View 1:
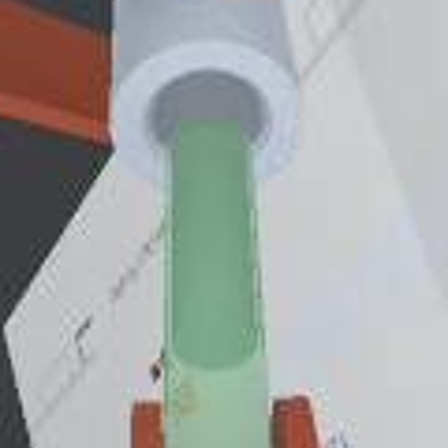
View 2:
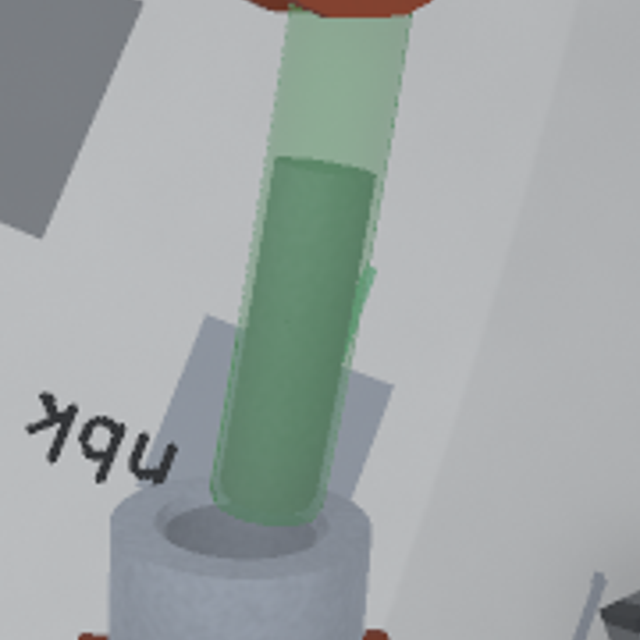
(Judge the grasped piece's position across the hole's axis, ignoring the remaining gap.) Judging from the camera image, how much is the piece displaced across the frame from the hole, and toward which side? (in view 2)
1.7 mm toward the right

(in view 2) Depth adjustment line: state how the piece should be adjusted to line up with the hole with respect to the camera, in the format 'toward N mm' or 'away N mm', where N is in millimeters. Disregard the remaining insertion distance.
toward 0.7 mm

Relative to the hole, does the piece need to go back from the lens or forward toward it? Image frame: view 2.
Forward toward the lens, 0.7 mm.

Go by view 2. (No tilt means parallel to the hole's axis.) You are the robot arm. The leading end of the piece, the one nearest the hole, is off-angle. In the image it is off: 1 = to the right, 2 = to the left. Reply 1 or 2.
2
